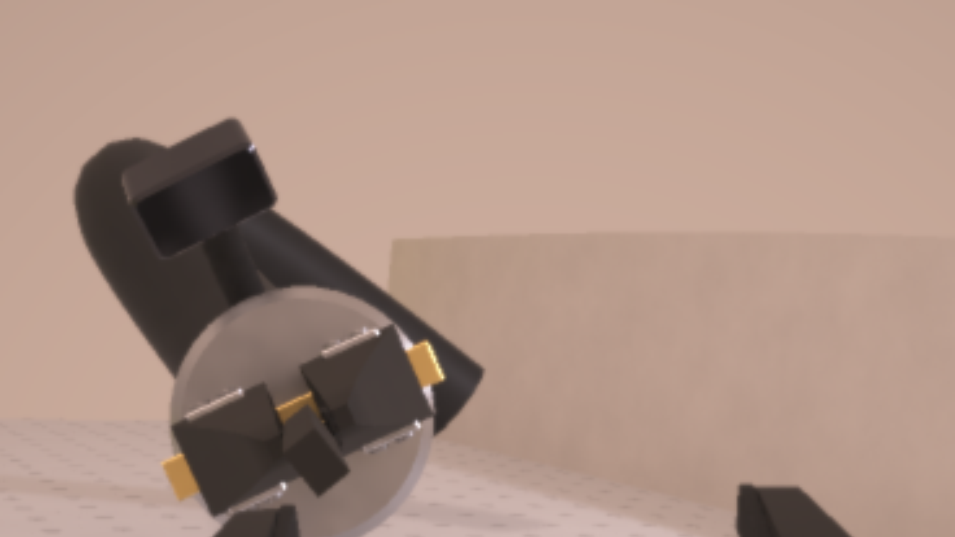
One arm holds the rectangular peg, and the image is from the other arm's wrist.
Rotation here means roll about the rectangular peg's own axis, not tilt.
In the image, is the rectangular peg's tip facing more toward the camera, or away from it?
toward
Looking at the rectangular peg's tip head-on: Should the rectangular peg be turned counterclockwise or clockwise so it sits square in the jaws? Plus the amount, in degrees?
clockwise, 14°
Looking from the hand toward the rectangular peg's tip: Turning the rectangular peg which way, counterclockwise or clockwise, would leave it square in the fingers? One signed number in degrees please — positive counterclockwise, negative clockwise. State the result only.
+14
